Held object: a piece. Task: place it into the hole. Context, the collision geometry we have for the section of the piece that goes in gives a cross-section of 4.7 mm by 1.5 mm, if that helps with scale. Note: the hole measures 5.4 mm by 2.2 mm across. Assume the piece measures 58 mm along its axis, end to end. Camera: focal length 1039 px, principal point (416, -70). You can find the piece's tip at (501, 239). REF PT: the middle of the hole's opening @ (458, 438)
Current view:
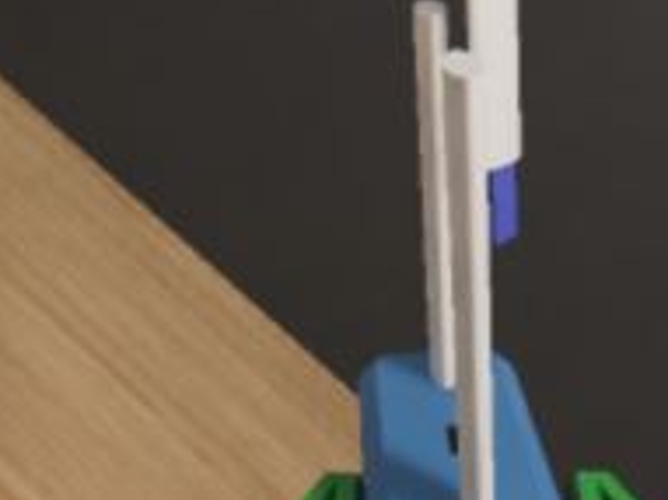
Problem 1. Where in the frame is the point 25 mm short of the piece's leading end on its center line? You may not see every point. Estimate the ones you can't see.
(493, 38)
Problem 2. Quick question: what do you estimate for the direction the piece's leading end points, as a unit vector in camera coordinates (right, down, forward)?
[0.04, 1.00, 0.06]
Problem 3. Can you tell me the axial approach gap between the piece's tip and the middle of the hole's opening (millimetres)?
20.1 mm
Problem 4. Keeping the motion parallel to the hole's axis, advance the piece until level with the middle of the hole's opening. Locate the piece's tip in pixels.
(505, 393)
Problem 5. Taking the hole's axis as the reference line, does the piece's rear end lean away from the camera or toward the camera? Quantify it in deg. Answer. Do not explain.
Away, 3.1°
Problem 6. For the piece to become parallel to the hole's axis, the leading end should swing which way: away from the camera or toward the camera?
Away
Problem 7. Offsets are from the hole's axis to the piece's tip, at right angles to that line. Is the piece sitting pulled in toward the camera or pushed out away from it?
Pushed out away from the camera, 9.4 mm.
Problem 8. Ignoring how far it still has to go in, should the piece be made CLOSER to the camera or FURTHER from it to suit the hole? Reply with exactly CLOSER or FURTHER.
CLOSER
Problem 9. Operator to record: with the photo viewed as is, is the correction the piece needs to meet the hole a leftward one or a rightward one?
Leftward
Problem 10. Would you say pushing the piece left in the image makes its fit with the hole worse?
No
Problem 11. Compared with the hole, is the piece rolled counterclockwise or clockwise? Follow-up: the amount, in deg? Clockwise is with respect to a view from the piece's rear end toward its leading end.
Hard to tell from this view: probably between 49.0° clockwise and 16.0° clockwise. I'd look again from closer, or from another side.
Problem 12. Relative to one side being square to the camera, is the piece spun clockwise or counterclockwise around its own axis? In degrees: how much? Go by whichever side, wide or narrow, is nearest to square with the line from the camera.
Can't tell exactly from this view: probably between 44.0° clockwise and 10.0° clockwise. A closer look or another angle would help.
